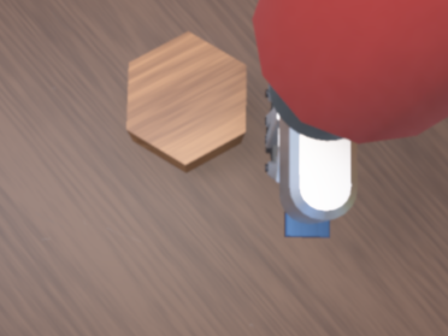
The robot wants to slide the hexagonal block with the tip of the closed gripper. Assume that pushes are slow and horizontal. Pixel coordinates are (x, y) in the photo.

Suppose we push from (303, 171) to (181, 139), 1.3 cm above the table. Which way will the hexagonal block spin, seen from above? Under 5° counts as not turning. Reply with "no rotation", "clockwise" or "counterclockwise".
clockwise
